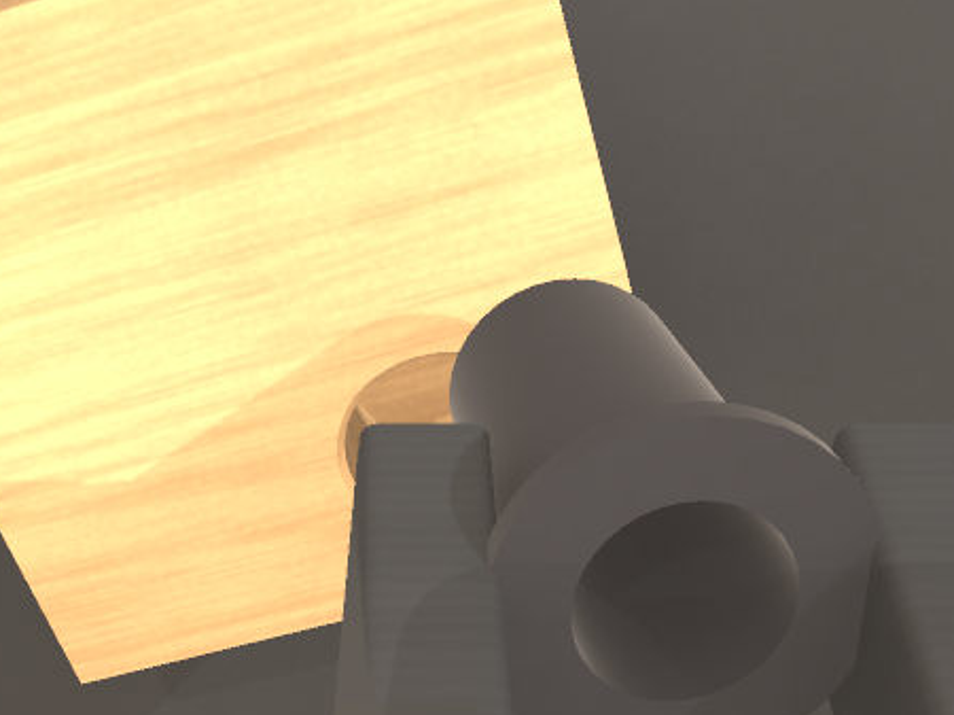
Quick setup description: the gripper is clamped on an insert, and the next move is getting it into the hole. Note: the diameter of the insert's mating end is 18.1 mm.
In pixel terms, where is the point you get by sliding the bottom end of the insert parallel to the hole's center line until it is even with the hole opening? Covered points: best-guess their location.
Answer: [547, 314]
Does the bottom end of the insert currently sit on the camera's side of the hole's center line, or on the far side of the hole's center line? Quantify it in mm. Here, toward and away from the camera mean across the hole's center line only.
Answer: camera's side, 12.2 mm
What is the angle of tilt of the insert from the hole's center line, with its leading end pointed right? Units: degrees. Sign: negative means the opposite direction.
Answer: -7
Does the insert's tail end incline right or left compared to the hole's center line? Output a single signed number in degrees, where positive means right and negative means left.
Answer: +7
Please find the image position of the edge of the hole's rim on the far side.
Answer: [462, 533]
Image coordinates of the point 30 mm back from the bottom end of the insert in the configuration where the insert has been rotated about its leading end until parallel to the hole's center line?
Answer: [619, 639]
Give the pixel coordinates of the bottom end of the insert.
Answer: [563, 387]
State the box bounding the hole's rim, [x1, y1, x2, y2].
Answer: [345, 359, 552, 534]
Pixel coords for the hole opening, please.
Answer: [448, 450]
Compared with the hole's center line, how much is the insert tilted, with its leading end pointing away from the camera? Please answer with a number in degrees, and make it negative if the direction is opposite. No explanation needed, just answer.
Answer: +5
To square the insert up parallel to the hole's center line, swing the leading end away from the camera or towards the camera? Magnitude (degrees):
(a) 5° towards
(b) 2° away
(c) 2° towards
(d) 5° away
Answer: a
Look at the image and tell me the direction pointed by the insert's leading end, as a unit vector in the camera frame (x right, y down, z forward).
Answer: [-0.11, -0.40, 0.91]
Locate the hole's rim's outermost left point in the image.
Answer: [346, 464]
